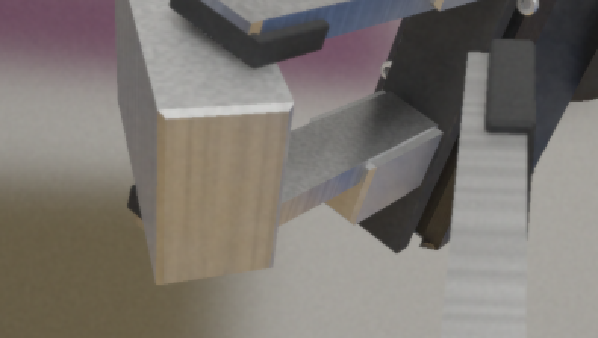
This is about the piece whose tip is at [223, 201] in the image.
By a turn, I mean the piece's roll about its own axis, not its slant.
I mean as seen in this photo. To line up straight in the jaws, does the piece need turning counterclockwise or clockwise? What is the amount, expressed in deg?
8.9° clockwise
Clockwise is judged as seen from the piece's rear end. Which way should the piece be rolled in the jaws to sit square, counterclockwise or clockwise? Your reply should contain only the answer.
Counterclockwise
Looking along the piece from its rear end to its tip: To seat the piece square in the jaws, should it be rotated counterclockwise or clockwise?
Counterclockwise
